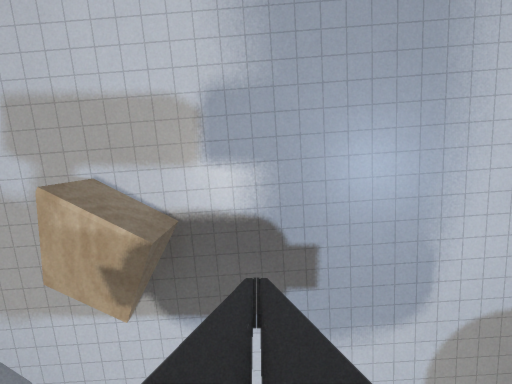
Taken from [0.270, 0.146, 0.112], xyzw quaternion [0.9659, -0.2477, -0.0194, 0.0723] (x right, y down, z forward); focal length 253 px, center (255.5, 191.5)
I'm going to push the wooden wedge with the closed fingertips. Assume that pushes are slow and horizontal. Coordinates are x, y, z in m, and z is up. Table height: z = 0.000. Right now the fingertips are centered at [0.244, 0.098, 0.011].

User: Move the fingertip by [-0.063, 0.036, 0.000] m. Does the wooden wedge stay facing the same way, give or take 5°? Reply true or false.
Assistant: false
